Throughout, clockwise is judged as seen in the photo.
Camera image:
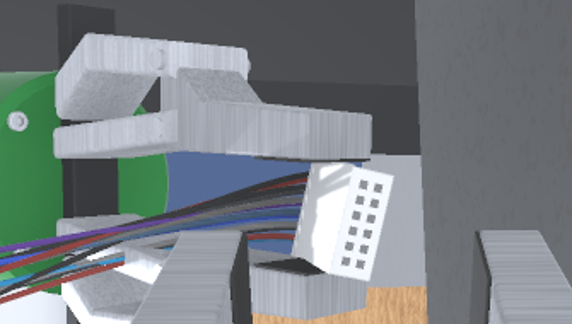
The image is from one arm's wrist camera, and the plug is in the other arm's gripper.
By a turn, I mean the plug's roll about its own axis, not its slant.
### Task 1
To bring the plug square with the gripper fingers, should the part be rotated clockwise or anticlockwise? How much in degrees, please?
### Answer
anticlockwise, 12 degrees
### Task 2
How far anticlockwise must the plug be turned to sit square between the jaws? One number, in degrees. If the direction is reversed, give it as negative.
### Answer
+12
